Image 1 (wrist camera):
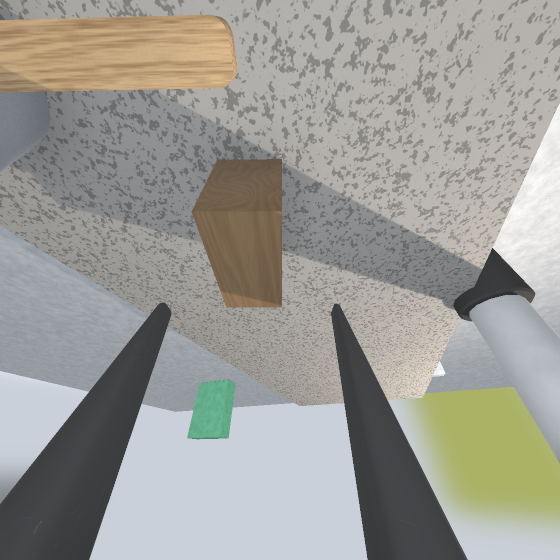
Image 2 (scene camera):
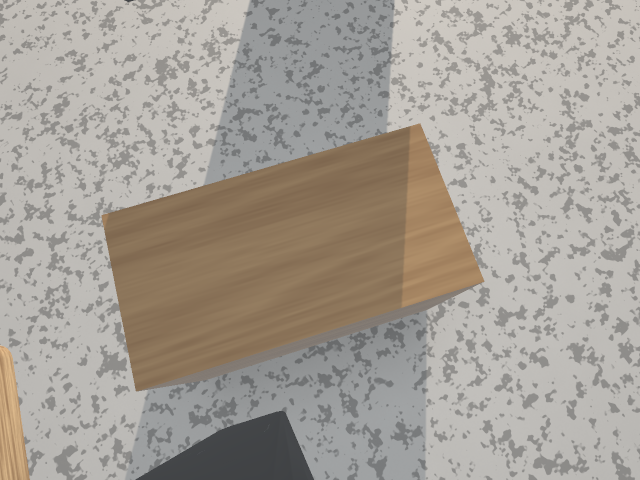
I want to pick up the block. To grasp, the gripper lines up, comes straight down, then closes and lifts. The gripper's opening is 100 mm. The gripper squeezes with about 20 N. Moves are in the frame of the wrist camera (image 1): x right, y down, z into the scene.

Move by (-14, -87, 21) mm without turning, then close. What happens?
It's held firmly, and lifts cleanly.

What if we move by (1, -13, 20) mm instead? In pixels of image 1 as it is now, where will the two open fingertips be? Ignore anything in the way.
(184, 284) and (326, 285)

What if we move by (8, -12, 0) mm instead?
(181, 287) and (345, 288)

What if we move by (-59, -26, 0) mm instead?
(71, 265) and (235, 266)

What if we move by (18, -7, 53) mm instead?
(221, 291) and (337, 291)
